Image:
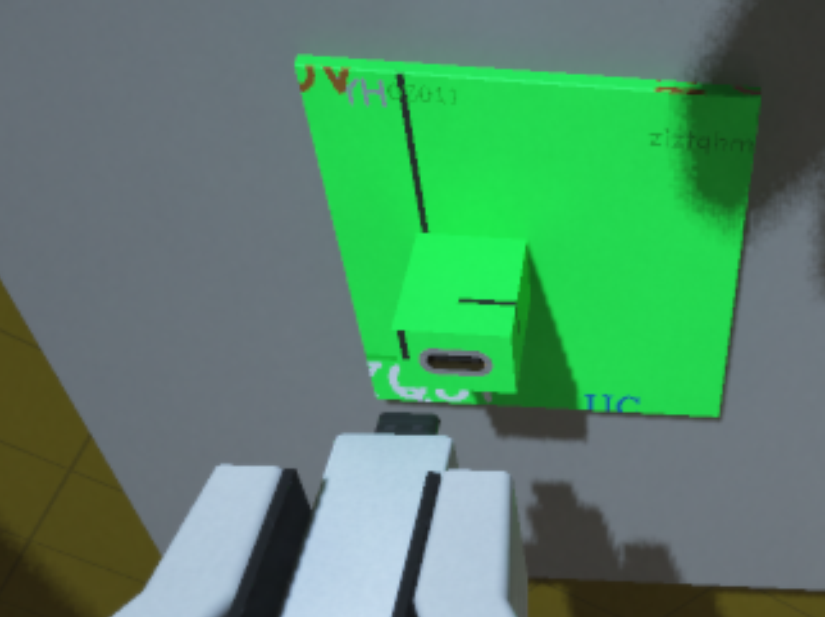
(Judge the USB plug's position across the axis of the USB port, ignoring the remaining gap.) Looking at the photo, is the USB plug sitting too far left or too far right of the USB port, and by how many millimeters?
Too far left, 4 mm

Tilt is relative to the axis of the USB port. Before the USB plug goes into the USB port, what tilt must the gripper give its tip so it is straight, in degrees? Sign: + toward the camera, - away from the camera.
+4°

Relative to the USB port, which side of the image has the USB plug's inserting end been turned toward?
Right

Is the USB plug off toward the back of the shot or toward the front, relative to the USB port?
Toward the front

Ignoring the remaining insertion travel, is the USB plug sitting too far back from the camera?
No.

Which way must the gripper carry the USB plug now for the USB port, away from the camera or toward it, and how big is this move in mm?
Away from the camera, 2 mm.
